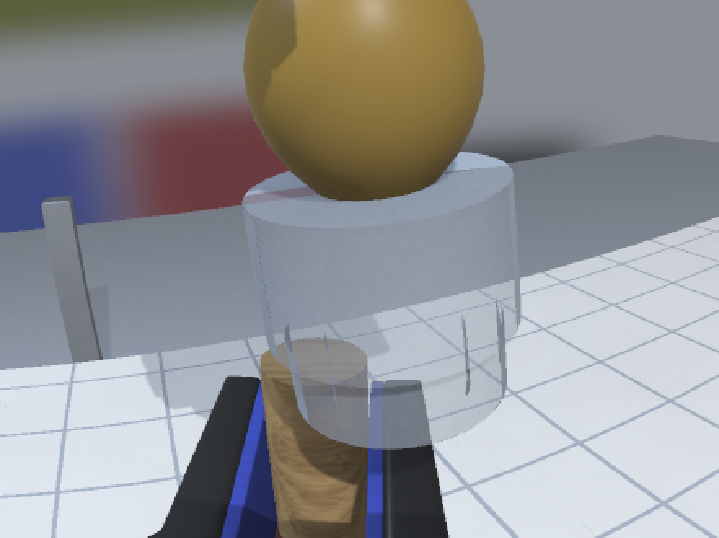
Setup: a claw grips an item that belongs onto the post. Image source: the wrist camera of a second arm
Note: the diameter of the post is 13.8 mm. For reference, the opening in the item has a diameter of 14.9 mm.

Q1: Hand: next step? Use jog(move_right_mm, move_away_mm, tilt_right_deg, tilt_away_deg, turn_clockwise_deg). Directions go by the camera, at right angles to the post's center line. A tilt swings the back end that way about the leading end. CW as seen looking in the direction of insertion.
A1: jog(-10.3, 12.7, 5, 3, 0)
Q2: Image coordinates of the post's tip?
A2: [313, 360]
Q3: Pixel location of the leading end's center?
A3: [401, 387]
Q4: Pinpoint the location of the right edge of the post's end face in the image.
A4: [367, 358]
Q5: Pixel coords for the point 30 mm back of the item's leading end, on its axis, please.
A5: [370, 120]
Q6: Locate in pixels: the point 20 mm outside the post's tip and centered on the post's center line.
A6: [305, 211]
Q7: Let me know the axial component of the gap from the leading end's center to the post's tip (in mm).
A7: 2.7 mm
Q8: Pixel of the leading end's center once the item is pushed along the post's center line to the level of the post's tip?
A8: [402, 407]
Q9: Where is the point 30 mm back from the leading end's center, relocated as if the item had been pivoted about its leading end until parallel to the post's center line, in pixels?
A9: [398, 116]
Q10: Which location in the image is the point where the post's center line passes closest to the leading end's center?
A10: [312, 341]
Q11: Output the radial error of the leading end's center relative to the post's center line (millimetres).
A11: 16.3 mm
